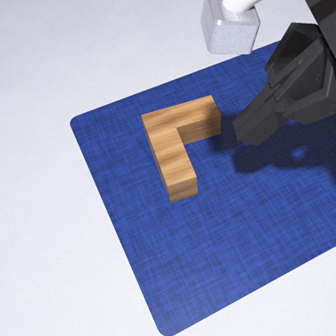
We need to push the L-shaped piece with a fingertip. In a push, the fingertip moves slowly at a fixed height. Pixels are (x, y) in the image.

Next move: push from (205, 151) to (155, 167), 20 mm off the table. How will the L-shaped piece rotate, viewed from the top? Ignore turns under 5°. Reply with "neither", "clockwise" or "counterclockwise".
clockwise
